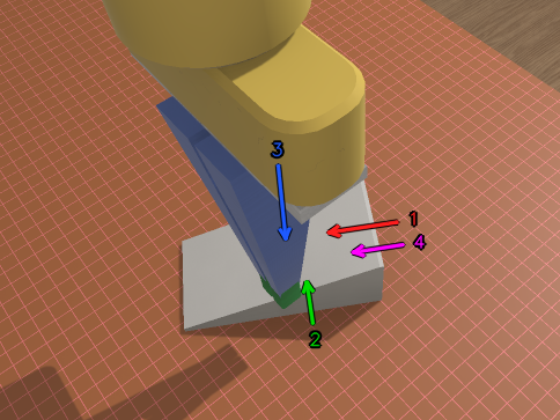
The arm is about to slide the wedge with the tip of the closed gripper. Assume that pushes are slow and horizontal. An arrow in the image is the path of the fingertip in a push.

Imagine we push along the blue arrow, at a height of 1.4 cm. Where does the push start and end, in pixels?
From [278, 165] to [285, 238]

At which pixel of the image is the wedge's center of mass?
[303, 255]

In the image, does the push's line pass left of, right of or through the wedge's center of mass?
Left of it

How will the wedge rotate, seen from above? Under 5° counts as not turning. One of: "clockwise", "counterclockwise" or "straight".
counterclockwise
